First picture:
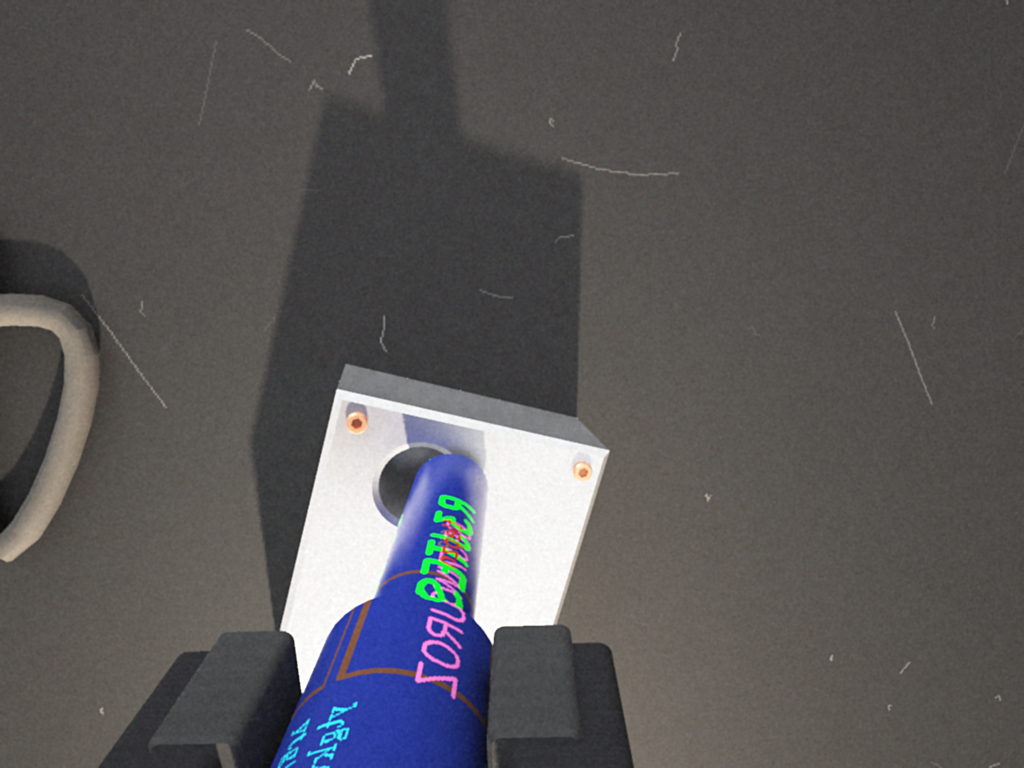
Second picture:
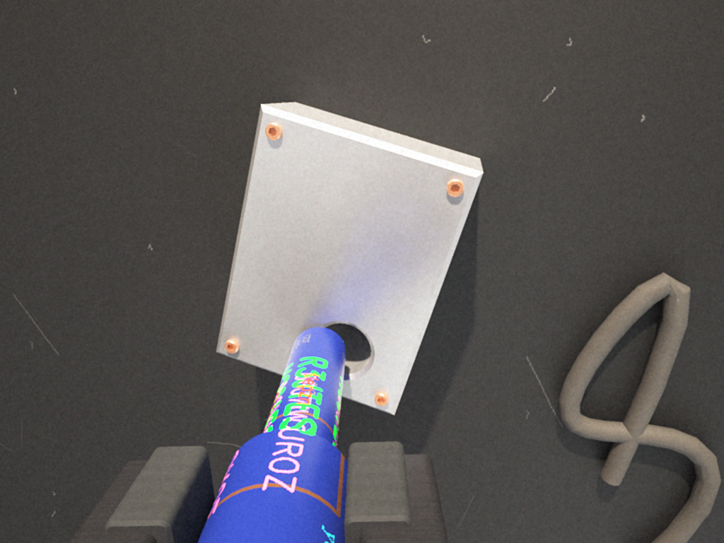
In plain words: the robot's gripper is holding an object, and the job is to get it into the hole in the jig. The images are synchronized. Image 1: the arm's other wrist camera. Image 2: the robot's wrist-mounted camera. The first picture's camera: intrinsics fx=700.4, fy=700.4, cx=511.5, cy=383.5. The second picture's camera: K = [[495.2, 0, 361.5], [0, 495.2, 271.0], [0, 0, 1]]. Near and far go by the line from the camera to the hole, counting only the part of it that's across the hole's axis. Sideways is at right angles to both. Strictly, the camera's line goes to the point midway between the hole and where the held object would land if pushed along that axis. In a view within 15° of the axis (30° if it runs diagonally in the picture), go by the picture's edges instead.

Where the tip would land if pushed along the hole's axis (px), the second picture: [320, 349]
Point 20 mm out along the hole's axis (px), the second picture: [324, 387]

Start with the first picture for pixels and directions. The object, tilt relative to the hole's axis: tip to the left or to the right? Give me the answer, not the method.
Right
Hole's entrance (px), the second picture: [341, 351]
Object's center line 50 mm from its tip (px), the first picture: [418, 634]
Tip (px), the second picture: [319, 351]

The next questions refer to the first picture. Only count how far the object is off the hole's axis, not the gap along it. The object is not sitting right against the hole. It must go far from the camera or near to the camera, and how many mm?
Near to the camera, by 1.0 mm.

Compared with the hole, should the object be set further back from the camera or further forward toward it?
Further forward
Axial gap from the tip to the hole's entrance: 0.17 cm
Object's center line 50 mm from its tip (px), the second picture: [296, 456]
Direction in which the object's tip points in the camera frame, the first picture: [0.01, -0.28, 0.96]

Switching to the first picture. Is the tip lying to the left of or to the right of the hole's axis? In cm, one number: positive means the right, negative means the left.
+0.65
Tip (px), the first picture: [451, 488]
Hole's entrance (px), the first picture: [419, 487]

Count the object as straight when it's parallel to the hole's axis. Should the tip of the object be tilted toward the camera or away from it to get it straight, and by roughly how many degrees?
Away from the camera, 2°

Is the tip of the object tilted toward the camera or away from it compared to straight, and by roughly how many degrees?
Toward the camera, 2°
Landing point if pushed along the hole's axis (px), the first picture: [450, 486]
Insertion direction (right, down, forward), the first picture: [-0.17, -0.21, 0.96]

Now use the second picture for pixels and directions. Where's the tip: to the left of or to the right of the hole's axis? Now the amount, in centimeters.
Left, 0.60 cm
